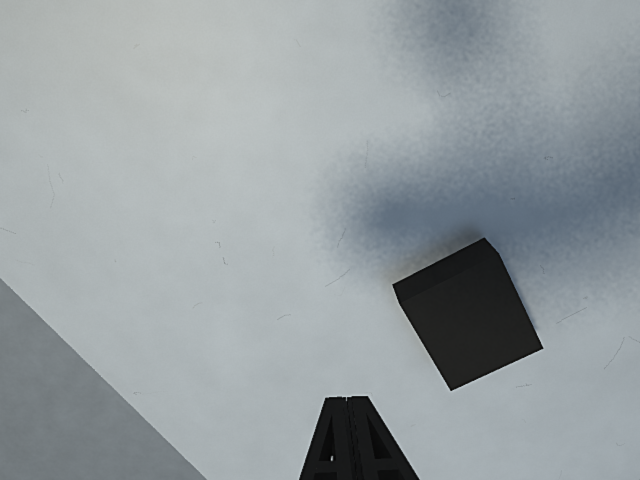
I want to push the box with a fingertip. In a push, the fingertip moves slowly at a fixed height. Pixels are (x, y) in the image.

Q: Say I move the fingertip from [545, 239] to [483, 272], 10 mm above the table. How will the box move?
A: It slides, and turns counterclockwise by about 15° (seen from above).
